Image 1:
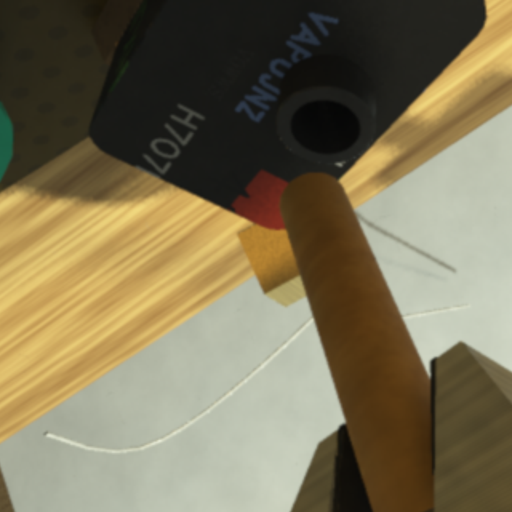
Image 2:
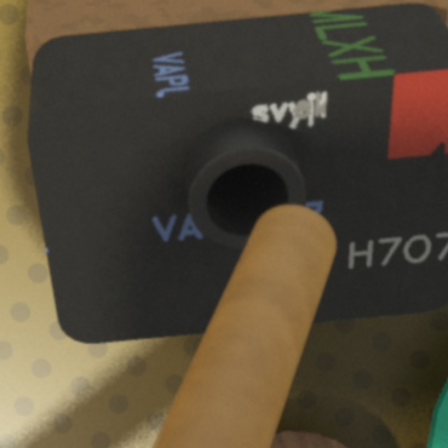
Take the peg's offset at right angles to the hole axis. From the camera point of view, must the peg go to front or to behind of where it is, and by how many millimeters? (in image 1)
To front, 6 mm

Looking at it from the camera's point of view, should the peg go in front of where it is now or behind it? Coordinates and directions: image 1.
front

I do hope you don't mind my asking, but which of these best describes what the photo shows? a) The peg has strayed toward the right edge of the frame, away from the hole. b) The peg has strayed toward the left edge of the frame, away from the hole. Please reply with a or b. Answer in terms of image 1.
b

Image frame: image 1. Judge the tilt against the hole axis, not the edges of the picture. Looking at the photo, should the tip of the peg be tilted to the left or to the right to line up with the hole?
To the right.

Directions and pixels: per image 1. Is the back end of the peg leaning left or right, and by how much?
Right, 13°

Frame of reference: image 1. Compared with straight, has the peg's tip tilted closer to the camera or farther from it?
Farther from the camera.

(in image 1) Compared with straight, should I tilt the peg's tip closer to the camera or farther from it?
Closer to the camera.
